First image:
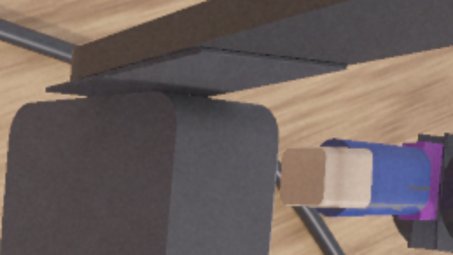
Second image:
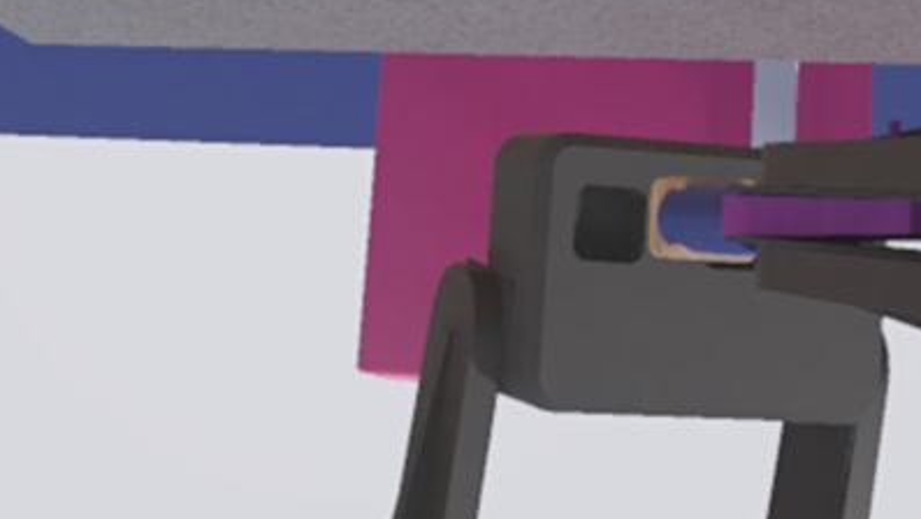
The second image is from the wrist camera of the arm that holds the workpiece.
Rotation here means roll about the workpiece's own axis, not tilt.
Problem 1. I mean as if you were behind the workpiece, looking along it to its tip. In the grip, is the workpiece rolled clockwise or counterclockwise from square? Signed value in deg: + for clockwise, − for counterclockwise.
0
